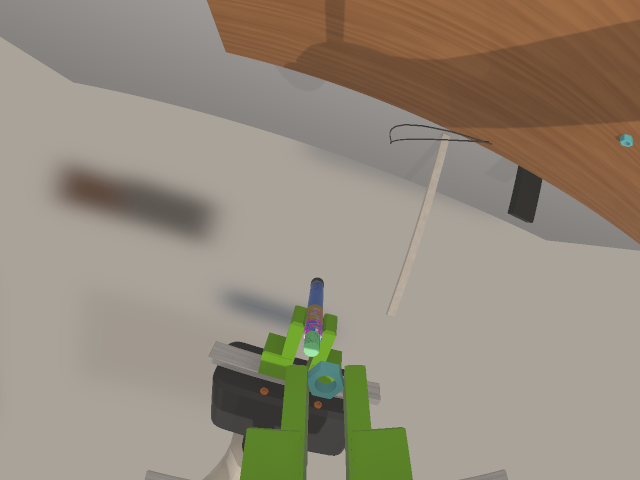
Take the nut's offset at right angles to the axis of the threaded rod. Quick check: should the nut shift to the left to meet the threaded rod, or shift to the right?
It should shift to the left.

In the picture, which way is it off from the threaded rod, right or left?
right

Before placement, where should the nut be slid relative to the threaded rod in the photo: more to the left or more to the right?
It should be slid more to the left.

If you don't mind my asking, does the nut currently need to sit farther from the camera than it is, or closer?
farther

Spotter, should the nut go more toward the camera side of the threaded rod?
No

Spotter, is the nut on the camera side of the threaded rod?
Yes
